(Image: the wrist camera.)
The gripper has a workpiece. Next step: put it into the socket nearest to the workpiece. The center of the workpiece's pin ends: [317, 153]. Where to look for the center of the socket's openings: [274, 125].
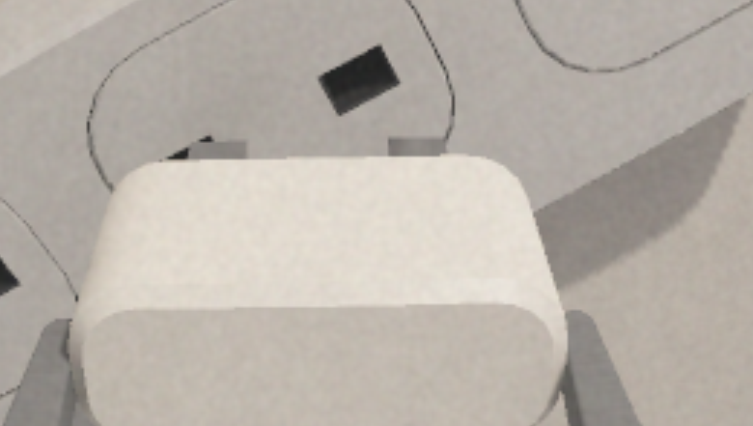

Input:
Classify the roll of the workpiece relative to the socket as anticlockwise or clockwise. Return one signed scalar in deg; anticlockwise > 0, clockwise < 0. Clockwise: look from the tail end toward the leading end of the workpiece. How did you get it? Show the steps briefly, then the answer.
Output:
Across its leading end, its midline runs from [192, 155] to [443, 151]
Matched to the socket, that would run from [207, 202] to [432, 102]
So it's rolled about 26° clockwise
Answer: -26
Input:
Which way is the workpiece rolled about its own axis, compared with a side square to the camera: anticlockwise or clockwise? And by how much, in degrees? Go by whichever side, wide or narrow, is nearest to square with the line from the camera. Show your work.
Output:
Across its leading end, its midline runs from [192, 155] to [443, 151]
Square to the camera, that would run from [192, 153] to [443, 153]
So it's rolled about 1° anticlockwise
Answer: Anticlockwise, 1°
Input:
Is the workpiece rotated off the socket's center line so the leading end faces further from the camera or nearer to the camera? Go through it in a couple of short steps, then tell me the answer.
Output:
If it were straight, the workpiece would be seen about 31° from end-on
It's seen about 27° from end-on
Its tail end leans 31 - 27 = 4° nearer to the camera, so its leading end points further from the camera
Answer: Further
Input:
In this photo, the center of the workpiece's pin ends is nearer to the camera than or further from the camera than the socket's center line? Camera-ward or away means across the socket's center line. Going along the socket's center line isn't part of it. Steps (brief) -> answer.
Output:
Leading end at [317, 153], socket at [274, 125]
Gap along the axis ≈ 5.1 mm
Pushed straight in, it lands at [310, 132]
Its miss has a component of 18.1 px further from the camera
Scale that way ≈ 7.57 px/mm
Offset = 18.1 / 7.57 = 2.4 mm
Answer: Further
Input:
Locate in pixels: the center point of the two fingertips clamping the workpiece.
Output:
[318, 331]
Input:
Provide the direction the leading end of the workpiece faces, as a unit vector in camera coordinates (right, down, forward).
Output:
[0.00, -0.42, 0.91]
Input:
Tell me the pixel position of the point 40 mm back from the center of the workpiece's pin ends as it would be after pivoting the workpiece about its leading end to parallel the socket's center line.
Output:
[400, 378]
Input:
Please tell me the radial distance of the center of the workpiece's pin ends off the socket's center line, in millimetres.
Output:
4.3 mm
